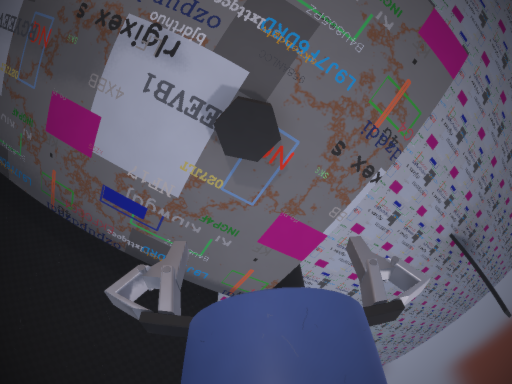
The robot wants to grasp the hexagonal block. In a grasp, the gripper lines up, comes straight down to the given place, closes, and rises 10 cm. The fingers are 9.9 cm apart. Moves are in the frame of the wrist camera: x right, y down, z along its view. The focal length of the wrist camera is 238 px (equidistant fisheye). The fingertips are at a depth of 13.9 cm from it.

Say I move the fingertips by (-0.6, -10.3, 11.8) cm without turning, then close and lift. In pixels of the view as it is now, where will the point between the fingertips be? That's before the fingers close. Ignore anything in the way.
(257, 129)

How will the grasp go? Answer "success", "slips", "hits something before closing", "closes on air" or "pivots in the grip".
success
